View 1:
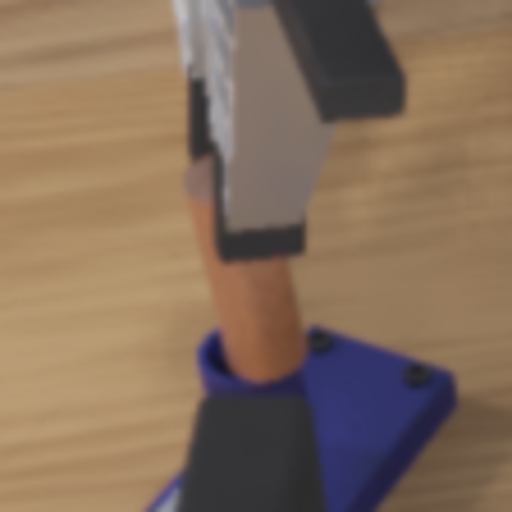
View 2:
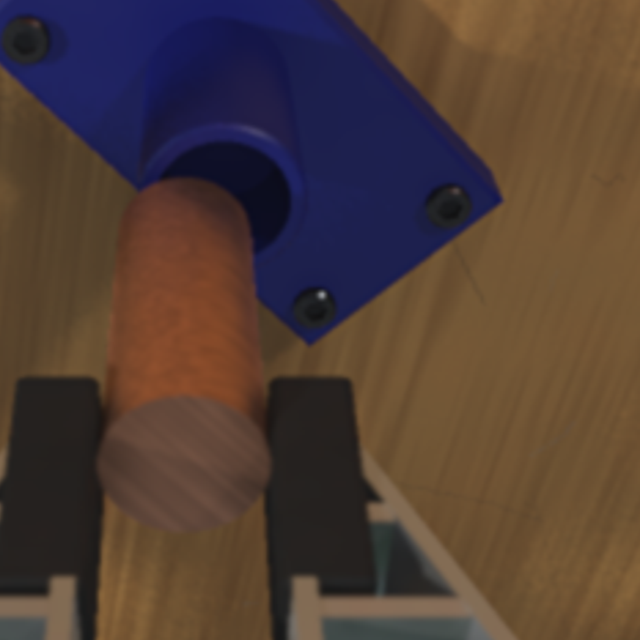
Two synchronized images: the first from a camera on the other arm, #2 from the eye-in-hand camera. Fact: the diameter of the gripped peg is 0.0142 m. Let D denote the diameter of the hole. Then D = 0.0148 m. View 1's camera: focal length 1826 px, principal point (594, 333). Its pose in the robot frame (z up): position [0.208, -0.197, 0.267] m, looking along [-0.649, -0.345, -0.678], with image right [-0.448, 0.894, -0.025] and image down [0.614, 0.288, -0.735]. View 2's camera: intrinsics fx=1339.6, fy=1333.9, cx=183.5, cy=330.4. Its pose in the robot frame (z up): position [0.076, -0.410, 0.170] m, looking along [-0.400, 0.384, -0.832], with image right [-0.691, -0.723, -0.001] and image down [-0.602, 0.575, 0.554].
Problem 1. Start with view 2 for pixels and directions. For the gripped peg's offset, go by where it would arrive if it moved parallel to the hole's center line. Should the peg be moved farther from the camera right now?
No
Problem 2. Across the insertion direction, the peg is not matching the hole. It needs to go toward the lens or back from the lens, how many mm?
Toward the lens, 3 mm.
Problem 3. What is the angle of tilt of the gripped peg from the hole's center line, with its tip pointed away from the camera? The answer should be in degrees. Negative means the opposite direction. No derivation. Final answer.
2
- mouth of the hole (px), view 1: (246, 349)
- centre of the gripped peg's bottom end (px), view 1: (267, 352)
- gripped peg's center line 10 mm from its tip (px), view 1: (257, 311)
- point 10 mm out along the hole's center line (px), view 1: (237, 308)
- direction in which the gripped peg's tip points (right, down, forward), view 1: [0.05, 0.73, 0.68]
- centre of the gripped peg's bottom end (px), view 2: (184, 237)
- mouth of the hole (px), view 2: (222, 203)
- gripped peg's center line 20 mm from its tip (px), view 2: (184, 336)
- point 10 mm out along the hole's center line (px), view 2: (224, 250)
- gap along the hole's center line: 2 mm
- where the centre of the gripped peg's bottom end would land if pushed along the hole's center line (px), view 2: (184, 230)
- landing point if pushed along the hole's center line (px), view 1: (269, 359)
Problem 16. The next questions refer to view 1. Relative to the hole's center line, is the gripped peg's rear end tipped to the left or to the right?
left
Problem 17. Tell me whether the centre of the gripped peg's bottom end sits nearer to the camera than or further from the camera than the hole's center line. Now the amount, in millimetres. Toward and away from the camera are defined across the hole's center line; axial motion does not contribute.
4 mm nearer
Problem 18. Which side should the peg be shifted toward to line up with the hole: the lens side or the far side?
the far side
